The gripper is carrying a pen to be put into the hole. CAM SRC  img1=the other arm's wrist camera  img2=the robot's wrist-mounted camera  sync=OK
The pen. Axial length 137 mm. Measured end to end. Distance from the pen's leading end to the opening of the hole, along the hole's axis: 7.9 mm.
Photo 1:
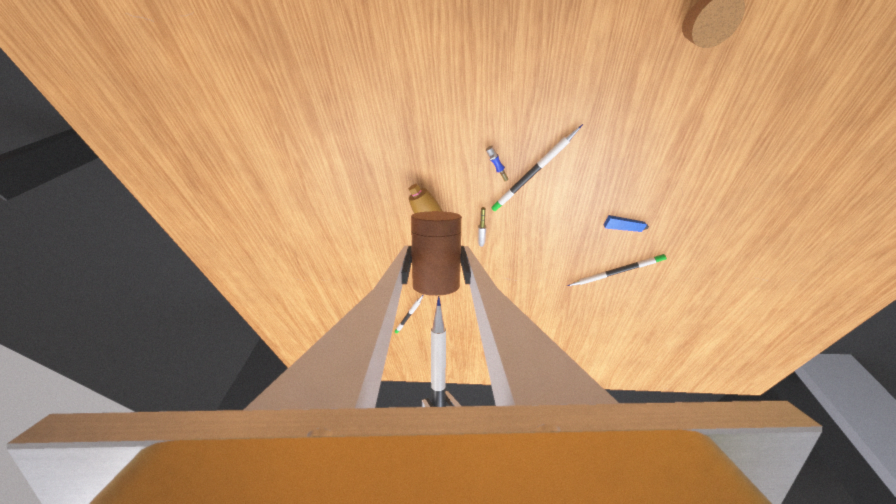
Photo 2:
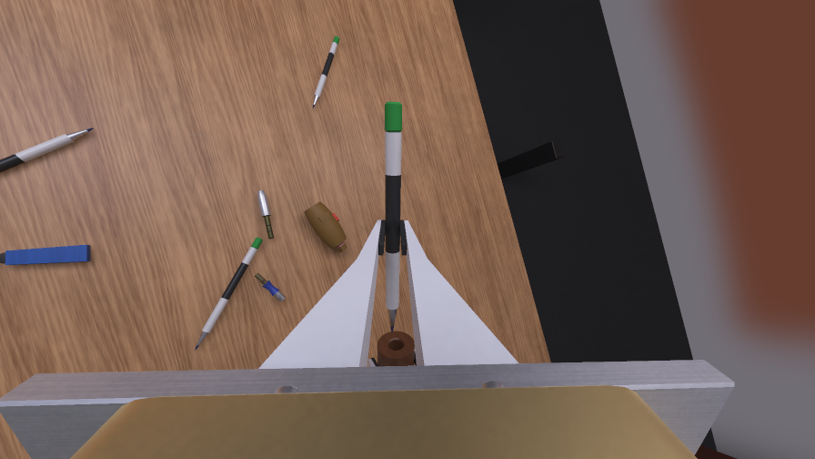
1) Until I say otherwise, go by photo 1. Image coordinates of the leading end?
(438, 296)
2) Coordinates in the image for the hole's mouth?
(436, 285)
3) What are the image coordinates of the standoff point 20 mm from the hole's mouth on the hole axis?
(436, 319)
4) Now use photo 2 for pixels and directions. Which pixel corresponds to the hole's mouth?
(396, 344)
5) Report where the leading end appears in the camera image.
(392, 331)
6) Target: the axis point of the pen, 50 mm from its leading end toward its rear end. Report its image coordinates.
(392, 263)
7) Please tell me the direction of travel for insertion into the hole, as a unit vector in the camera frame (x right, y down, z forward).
[-0.02, 0.94, 0.34]
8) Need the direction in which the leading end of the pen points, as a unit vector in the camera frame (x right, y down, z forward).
[-0.02, 0.94, 0.34]
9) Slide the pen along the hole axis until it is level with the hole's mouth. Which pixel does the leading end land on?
(392, 341)
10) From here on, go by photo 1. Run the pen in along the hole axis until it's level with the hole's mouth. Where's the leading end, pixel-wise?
(438, 282)
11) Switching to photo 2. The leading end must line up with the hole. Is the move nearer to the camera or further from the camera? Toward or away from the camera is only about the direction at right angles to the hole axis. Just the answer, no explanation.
nearer
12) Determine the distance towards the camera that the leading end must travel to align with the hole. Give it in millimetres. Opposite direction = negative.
2
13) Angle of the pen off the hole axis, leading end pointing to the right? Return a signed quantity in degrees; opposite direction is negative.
0
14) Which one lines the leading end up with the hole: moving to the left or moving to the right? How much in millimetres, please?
right, 3 mm
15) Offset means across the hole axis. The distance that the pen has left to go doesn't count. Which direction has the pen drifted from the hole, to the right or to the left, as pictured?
It has drifted to the left.
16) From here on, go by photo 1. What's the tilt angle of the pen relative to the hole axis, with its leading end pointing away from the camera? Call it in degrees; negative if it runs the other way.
0
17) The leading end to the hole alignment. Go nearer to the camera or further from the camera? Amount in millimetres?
nearer, 3 mm
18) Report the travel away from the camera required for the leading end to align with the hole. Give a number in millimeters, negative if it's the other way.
-3
